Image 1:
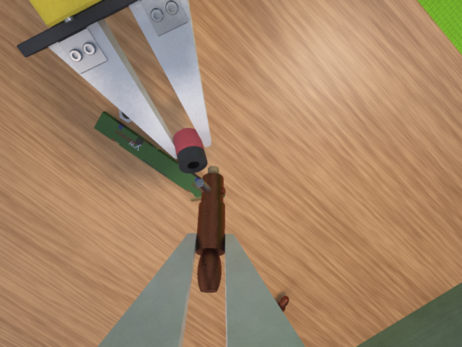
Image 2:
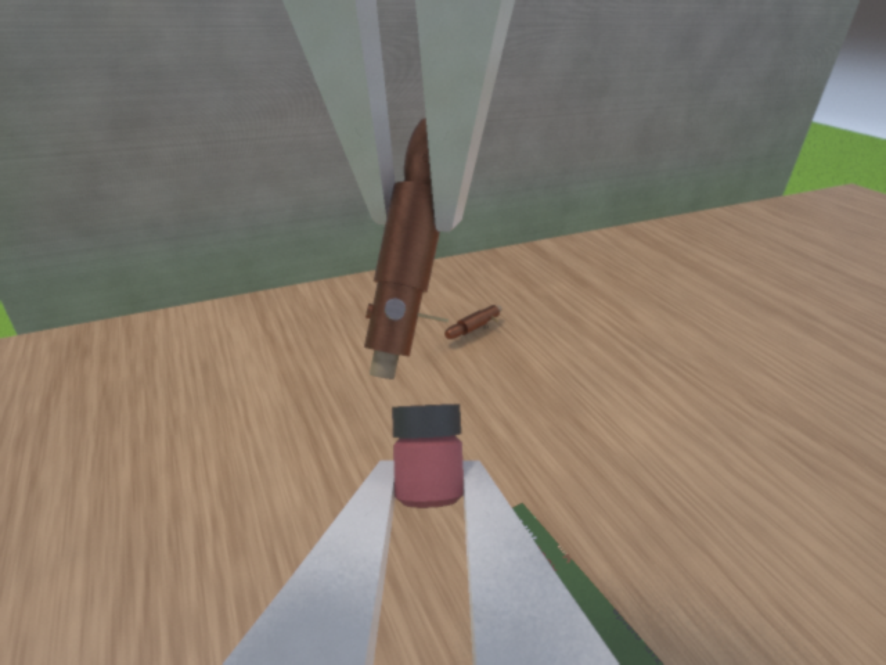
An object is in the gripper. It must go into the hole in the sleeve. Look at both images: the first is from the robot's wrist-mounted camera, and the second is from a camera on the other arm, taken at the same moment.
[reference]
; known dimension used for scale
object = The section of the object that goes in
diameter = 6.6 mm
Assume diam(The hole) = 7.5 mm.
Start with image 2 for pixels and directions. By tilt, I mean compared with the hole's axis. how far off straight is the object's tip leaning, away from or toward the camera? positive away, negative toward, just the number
+6°
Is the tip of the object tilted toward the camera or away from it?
away
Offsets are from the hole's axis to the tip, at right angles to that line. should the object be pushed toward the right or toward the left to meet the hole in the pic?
toward the right
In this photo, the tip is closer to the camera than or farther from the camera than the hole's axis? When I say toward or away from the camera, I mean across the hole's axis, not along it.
Farther
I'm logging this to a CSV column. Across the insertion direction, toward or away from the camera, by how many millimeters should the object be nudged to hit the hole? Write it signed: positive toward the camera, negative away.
1.4
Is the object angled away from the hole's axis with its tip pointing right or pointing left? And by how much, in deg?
14° left
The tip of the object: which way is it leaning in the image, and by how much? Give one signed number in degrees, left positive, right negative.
14°
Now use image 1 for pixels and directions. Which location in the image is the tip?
(213, 168)
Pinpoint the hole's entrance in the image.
(193, 165)
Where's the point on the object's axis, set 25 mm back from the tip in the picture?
(212, 207)
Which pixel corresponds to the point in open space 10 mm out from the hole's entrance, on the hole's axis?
(196, 179)
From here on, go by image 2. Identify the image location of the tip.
(381, 377)
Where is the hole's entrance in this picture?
(426, 405)
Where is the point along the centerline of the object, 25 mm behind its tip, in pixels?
(401, 281)
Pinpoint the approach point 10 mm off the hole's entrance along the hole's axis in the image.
(424, 365)
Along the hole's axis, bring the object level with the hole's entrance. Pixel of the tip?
(382, 407)
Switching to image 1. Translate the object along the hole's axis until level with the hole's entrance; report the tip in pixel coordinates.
(210, 158)
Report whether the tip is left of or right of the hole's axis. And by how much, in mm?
10.9 mm right
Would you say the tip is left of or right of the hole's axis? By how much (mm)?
10.9 mm right
